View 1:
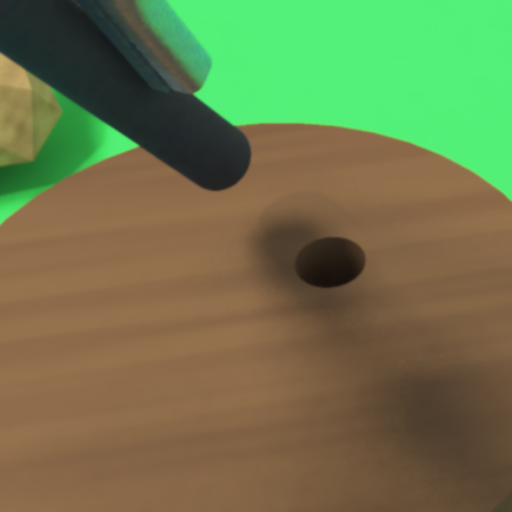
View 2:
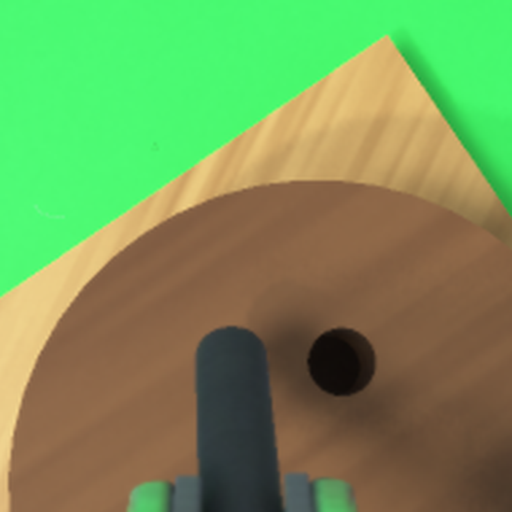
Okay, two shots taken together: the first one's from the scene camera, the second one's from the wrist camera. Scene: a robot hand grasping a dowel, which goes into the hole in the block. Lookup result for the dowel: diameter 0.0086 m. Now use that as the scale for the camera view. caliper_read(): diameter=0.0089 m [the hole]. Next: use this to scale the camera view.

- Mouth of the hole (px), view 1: (330, 262)
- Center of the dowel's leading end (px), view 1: (218, 157)
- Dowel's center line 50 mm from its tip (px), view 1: (43, 31)
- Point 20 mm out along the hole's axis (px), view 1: (313, 143)
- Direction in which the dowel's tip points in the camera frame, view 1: [0.23, 0.19, 0.95]
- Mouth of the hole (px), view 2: (342, 362)
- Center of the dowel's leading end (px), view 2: (231, 357)
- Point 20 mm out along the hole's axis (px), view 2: (355, 356)
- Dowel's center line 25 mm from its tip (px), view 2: (239, 483)
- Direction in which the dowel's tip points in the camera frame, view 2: [-0.08, -0.55, 0.83]
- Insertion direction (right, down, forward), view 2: [-0.04, 0.00, 1.00]
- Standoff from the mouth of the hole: 12.6 mm
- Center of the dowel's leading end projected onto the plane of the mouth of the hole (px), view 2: (231, 360)
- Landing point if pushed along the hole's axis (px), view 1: (231, 230)
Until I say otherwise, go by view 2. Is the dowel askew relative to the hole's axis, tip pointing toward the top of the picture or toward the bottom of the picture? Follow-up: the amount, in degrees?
Up, 34 degrees
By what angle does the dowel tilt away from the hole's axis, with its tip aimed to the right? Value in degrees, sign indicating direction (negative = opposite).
-2
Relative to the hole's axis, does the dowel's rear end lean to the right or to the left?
Right
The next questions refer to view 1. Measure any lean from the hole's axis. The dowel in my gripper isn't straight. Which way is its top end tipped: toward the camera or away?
Toward the camera.
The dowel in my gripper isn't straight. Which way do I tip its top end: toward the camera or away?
Away from the camera.
